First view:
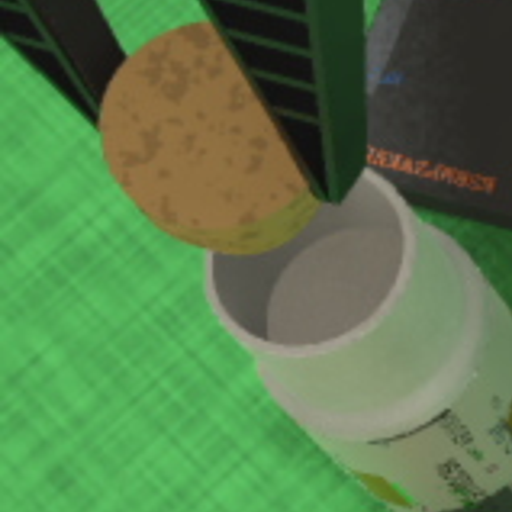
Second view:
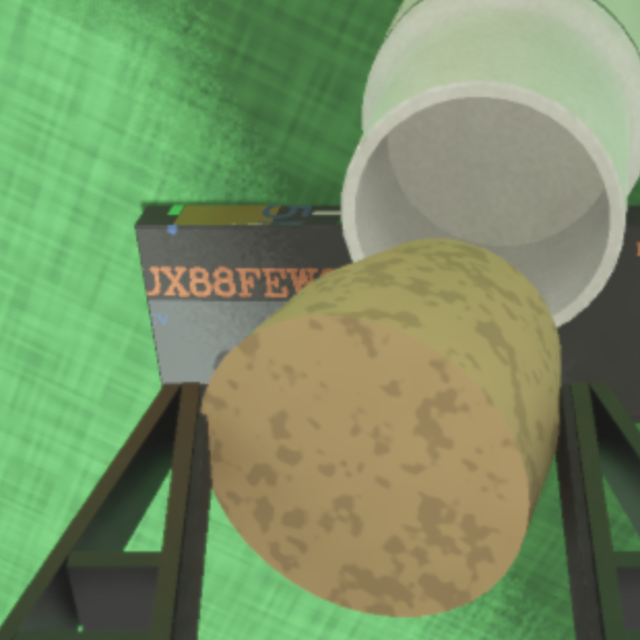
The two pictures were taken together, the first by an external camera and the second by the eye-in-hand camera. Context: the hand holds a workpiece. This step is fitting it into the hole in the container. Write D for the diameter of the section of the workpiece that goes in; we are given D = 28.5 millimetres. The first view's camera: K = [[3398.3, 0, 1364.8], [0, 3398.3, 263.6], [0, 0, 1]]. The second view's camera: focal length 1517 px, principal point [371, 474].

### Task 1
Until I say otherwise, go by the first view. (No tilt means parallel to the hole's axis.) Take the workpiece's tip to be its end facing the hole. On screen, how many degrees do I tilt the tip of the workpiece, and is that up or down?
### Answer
3.7°, down

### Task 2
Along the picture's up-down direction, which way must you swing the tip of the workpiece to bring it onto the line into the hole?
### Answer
Downward

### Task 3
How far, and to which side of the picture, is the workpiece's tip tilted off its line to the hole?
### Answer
11.2° to the left
